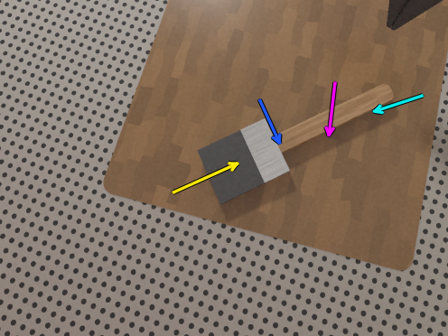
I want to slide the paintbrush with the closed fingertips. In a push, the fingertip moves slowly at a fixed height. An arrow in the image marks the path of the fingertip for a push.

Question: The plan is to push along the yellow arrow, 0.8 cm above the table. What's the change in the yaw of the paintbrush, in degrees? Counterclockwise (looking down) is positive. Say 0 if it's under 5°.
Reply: 0
